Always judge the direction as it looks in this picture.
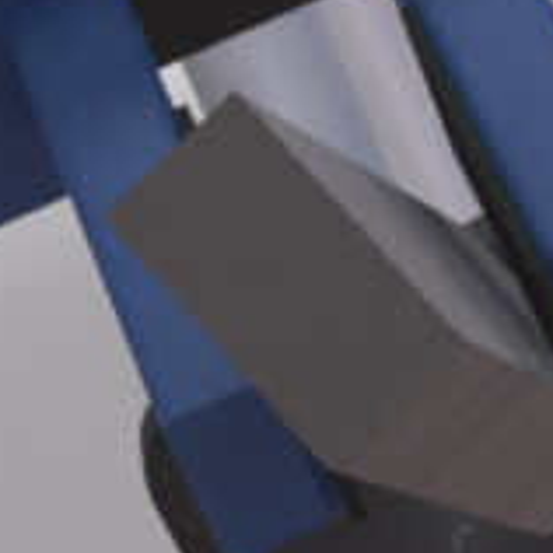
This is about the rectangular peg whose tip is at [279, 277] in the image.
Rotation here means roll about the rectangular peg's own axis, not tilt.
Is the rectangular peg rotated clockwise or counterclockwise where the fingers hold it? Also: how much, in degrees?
18.0 degrees counterclockwise

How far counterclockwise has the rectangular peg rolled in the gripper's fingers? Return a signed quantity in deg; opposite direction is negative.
18.0
